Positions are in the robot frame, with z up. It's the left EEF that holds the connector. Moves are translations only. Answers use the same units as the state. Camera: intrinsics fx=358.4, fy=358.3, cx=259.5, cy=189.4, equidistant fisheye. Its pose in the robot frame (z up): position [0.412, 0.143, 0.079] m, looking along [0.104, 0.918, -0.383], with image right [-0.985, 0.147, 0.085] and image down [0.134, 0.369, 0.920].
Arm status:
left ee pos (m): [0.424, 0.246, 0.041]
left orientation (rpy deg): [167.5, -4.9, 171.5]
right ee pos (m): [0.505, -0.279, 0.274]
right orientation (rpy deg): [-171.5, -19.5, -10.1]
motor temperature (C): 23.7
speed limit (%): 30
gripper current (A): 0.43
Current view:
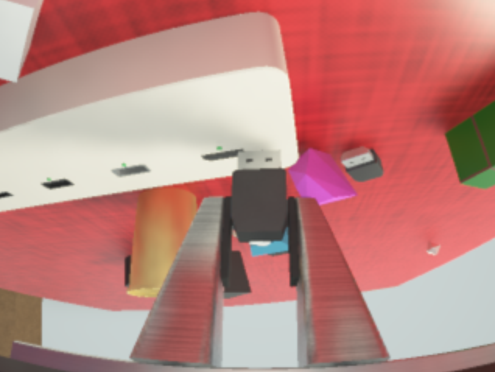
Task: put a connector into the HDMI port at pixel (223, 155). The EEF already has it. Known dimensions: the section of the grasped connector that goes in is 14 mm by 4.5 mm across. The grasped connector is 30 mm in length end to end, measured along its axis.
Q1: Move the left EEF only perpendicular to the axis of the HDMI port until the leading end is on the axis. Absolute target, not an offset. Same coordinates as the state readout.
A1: [0.436, 0.246, 0.041]
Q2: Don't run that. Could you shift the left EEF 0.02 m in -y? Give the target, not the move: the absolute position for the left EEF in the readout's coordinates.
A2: [0.424, 0.226, 0.041]
